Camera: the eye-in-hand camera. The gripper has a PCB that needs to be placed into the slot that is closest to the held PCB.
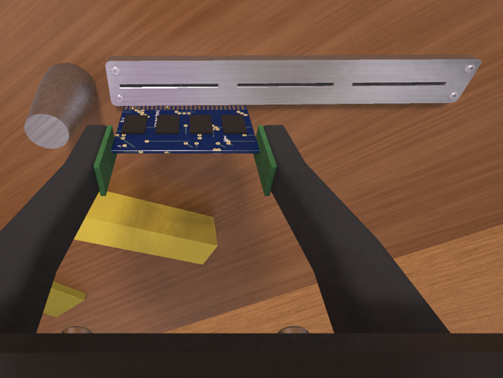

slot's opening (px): (169, 85)
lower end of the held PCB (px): (185, 106)
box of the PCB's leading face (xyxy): [126, 105, 244, 108]
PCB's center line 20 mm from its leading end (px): (185, 130)
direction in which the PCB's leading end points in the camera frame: [0.00, -0.62, 0.78]
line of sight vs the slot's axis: 27°
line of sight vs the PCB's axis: 30°
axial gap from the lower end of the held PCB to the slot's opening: 39.7 mm
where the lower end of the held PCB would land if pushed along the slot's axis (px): (182, 70)
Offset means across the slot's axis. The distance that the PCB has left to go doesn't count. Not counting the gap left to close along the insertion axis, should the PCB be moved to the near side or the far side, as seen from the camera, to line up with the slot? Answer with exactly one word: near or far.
far
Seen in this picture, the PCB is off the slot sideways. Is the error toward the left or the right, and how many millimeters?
Toward the right, 8.0 mm
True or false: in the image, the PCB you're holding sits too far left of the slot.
False
